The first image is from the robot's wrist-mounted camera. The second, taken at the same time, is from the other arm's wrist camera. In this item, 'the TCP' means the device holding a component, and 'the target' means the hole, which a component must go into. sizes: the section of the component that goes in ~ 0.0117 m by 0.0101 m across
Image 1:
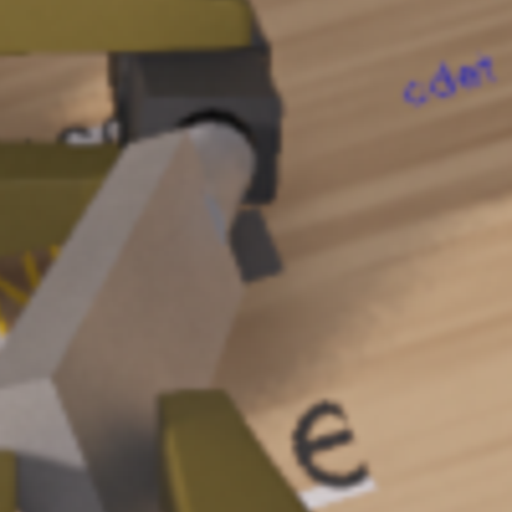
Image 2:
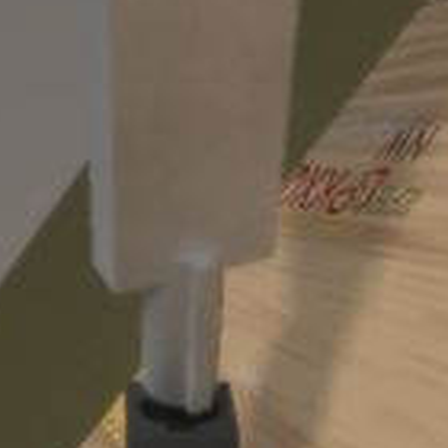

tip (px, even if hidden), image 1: (214, 160)
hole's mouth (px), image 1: (210, 151)
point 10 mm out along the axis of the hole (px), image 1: (219, 180)
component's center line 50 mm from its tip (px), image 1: (131, 333)
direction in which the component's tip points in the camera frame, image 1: [0.25, -0.42, 0.87]
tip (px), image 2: (180, 383)
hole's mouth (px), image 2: (180, 407)
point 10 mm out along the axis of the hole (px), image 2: (181, 337)
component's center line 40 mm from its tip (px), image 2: (188, 94)
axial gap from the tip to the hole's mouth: 3 mm
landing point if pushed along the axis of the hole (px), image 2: (179, 406)
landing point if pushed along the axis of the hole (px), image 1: (211, 150)
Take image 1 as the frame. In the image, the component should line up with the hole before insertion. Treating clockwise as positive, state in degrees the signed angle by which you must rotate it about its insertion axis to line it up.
+21°
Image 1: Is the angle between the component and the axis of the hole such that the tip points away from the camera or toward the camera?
away
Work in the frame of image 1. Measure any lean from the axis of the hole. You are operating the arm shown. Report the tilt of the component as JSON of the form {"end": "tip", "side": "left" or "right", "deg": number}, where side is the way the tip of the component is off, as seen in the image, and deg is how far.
{"end": "tip", "side": "right", "deg": 15}
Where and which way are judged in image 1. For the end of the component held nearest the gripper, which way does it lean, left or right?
left
